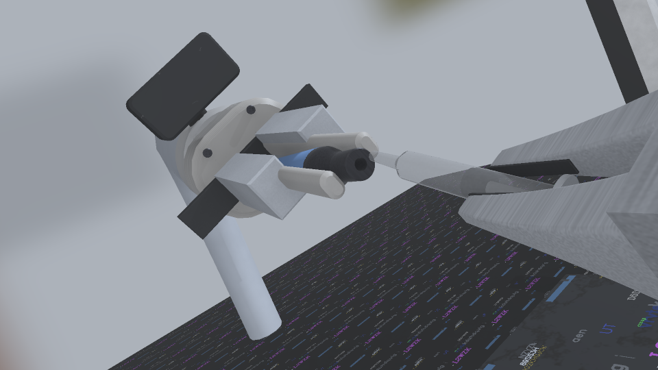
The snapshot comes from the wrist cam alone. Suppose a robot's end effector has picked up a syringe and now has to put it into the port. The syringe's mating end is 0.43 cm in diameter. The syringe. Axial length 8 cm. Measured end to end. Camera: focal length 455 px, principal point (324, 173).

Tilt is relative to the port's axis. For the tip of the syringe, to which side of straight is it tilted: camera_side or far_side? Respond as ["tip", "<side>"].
["tip", "camera_side"]
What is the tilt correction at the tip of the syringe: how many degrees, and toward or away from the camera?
12° away from the camera
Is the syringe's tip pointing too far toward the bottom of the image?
No
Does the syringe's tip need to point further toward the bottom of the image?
Yes
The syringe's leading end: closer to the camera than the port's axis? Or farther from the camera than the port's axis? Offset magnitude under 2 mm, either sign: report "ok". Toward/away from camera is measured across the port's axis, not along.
farther
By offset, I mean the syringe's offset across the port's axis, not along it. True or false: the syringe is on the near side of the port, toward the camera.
False
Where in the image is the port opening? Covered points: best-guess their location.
(360, 164)
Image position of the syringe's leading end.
(372, 155)
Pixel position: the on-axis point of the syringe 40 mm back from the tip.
(474, 183)
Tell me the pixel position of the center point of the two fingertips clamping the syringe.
(482, 185)
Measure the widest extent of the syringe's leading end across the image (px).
10 px
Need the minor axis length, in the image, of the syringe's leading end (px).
7 px
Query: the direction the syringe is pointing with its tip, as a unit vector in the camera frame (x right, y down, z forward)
[-0.59, -0.22, 0.78]
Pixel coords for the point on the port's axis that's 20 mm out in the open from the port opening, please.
(392, 159)
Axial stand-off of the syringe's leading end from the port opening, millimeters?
3 mm
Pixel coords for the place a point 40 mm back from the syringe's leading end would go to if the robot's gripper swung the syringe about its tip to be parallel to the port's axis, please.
(450, 142)
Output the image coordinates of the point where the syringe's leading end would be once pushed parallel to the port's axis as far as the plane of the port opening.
(368, 156)
